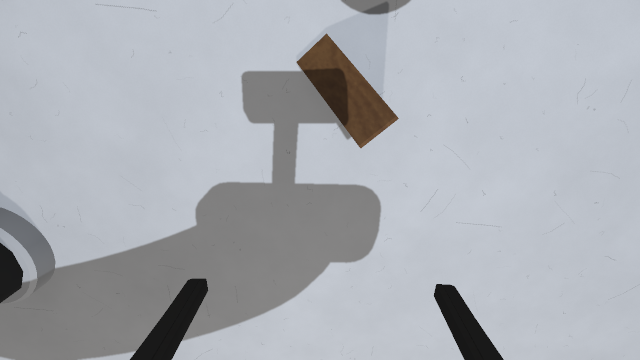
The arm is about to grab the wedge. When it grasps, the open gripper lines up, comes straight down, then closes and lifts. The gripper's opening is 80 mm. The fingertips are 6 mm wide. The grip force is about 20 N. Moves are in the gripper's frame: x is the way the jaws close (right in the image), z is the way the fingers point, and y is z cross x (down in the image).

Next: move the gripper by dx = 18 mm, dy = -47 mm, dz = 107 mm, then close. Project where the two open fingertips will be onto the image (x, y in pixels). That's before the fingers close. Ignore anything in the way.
[289, 109] and [413, 111]

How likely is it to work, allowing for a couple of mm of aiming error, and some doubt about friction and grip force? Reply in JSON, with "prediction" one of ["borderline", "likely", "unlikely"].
{"prediction": "borderline"}

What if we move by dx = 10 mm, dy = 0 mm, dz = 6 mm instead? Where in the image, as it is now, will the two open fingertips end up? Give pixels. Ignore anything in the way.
[239, 273] and [454, 278]

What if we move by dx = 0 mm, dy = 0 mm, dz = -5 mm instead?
[202, 293] and [439, 299]
